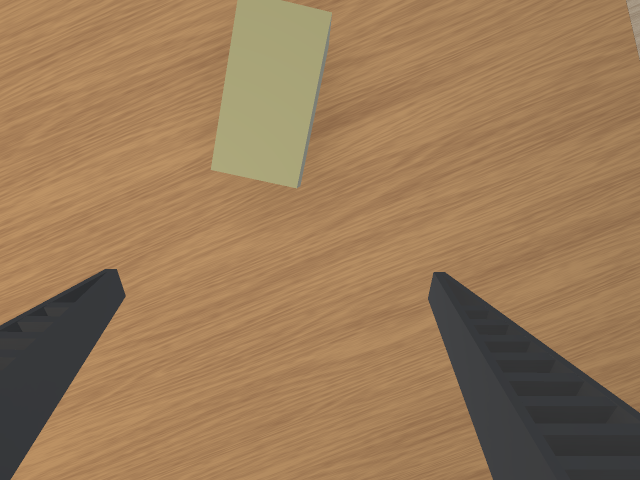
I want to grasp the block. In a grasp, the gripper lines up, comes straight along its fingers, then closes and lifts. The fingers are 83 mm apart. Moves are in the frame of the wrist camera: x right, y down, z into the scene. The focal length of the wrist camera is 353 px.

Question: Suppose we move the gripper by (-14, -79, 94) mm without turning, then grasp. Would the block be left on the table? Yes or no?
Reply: No
